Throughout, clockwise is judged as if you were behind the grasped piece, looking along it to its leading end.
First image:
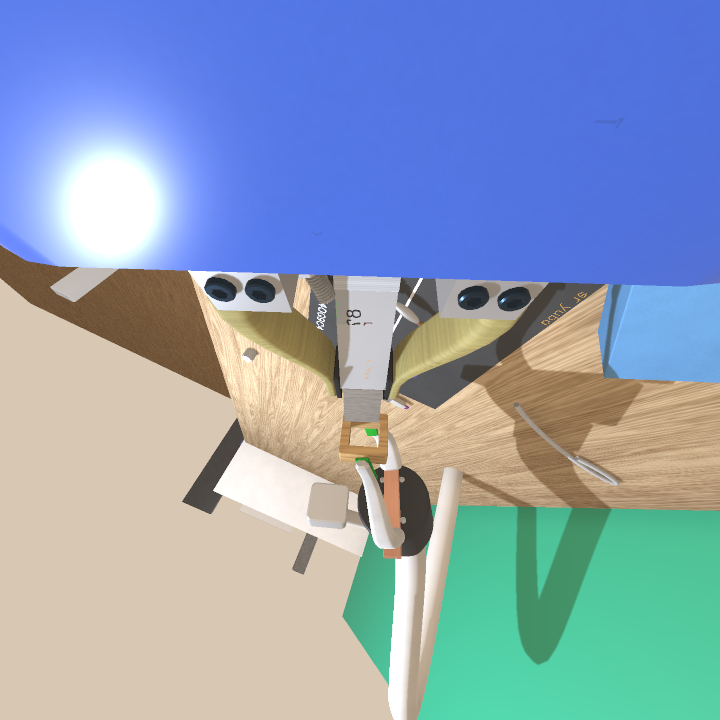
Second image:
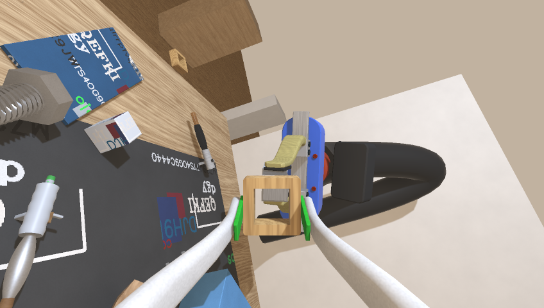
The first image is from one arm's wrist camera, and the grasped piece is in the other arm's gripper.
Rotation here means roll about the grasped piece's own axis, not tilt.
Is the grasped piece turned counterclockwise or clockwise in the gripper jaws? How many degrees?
0°
